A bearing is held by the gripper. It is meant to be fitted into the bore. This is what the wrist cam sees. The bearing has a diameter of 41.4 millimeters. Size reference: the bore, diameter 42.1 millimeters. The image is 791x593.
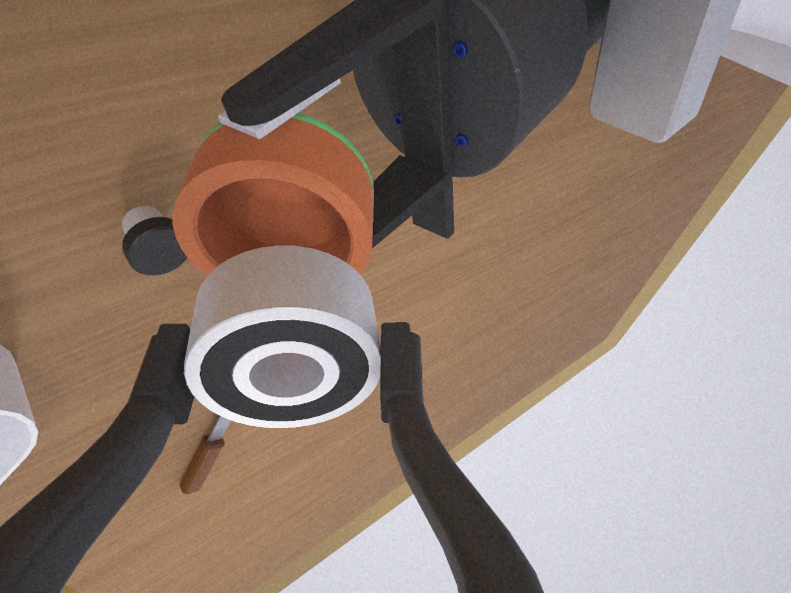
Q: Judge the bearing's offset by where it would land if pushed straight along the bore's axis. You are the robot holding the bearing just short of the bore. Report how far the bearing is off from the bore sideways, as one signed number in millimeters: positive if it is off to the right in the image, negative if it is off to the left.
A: +6.4 mm
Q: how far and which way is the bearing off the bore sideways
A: 6.4 mm right
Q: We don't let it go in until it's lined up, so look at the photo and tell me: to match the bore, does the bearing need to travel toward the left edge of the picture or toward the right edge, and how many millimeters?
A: Toward the left edge, 6.4 mm
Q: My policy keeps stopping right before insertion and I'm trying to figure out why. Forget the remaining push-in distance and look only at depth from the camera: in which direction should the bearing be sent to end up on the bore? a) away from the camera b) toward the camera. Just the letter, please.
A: a
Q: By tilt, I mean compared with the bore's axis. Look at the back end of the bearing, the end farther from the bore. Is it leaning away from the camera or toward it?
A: Toward it
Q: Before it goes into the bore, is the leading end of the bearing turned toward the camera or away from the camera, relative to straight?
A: away
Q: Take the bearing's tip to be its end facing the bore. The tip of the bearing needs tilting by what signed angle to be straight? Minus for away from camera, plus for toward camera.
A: +8°
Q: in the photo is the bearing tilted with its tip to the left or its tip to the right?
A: left
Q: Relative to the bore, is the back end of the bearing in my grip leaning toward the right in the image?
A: Yes
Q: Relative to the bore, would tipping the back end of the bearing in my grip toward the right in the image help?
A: No
